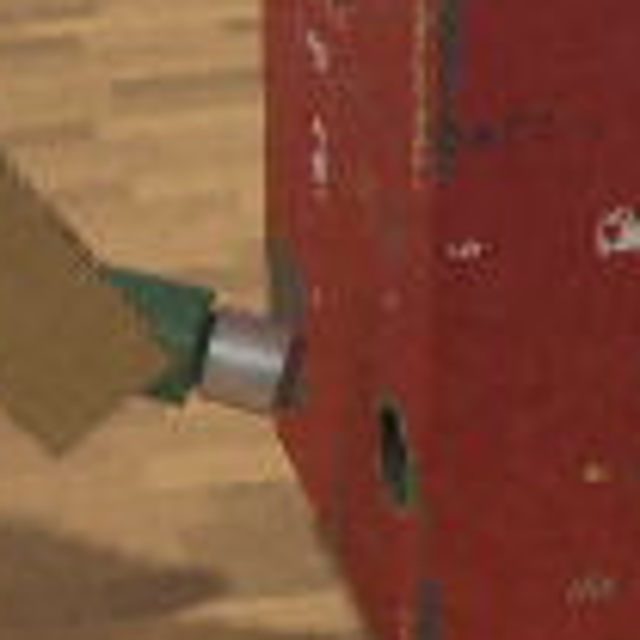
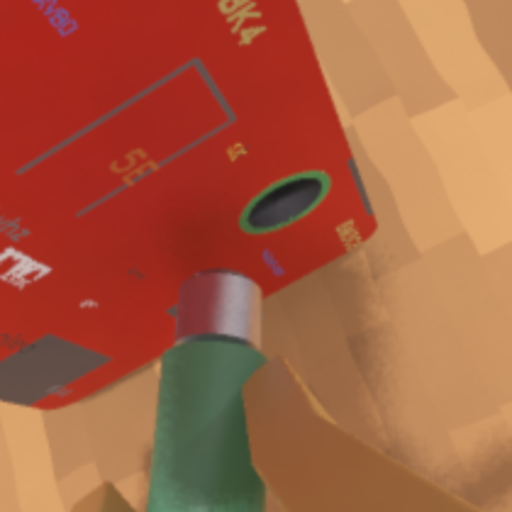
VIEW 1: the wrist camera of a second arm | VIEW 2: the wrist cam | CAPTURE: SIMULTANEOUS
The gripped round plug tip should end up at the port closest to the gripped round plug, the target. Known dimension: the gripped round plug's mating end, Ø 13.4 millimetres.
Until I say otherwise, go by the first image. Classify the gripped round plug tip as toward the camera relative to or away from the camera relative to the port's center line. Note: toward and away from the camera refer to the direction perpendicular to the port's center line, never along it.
away
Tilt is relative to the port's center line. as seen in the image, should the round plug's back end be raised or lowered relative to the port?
it should be lowered.
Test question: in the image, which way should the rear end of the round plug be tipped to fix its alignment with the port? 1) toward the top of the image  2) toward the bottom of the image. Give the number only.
2
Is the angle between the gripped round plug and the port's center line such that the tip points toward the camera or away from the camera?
toward
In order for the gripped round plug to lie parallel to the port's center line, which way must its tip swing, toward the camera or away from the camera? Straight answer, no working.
away
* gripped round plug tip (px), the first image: (298, 374)
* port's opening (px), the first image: (393, 455)
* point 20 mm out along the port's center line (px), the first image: (245, 478)
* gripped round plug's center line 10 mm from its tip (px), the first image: (226, 356)
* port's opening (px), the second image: (285, 203)
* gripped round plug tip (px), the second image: (221, 282)
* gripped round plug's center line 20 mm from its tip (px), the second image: (213, 400)
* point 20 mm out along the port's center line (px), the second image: (339, 303)
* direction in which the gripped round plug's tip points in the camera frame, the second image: [0.07, -0.90, 0.42]
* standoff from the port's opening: 9.0 mm
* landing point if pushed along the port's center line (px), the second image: (199, 236)
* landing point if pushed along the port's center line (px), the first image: (362, 365)
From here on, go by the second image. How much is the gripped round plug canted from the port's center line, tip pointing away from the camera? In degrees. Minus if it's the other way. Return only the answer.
11
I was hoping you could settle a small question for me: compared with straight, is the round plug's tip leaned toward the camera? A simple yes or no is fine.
No
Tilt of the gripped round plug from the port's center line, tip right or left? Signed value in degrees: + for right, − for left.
25
